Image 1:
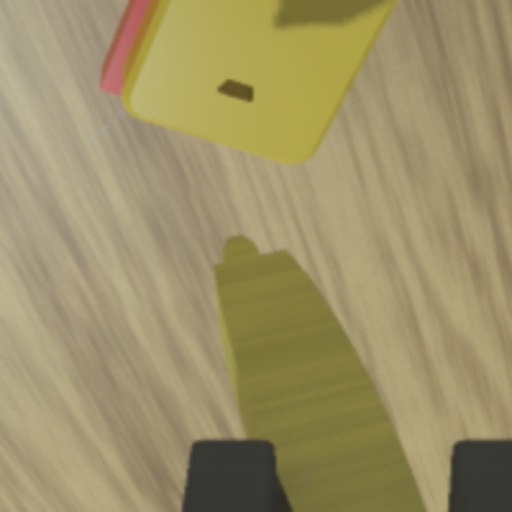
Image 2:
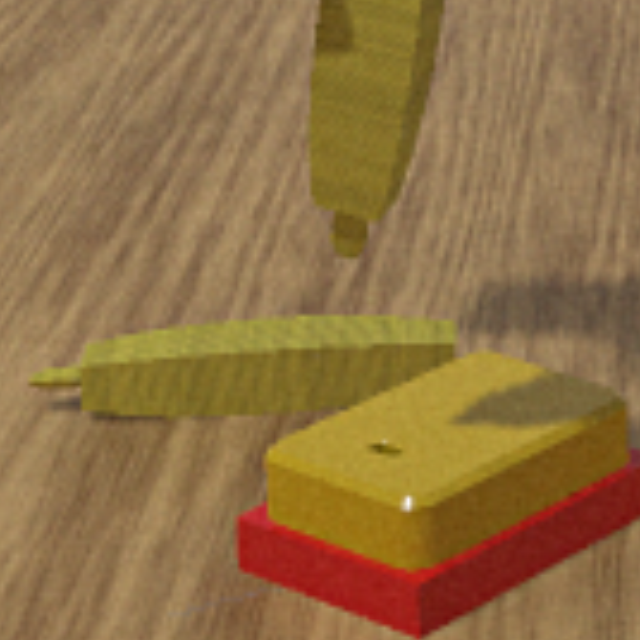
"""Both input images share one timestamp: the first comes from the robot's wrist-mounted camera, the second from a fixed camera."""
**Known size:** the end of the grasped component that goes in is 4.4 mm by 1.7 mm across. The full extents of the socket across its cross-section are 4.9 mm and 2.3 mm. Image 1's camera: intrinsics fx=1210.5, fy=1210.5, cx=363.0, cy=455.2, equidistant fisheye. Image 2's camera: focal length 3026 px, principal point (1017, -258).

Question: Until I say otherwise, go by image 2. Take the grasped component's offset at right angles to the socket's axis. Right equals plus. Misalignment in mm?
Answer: -3 mm

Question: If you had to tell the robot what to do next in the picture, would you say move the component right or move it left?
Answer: I'd say move it right.

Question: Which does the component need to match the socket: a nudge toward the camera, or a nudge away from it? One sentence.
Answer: It needs a nudge away from the camera.

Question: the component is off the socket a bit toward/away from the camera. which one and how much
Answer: toward, 3 mm

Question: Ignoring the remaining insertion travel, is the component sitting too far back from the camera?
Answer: No.

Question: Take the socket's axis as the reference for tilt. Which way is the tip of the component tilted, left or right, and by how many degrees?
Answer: Left, 9 degrees

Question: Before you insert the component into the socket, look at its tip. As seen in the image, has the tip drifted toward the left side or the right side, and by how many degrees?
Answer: The left side, 9 degrees

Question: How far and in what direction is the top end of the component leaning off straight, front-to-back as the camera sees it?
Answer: 8° toward the camera

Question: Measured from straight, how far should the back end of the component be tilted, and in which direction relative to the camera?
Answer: 8°, away from the camera

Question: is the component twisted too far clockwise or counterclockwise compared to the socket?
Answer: counterclockwise
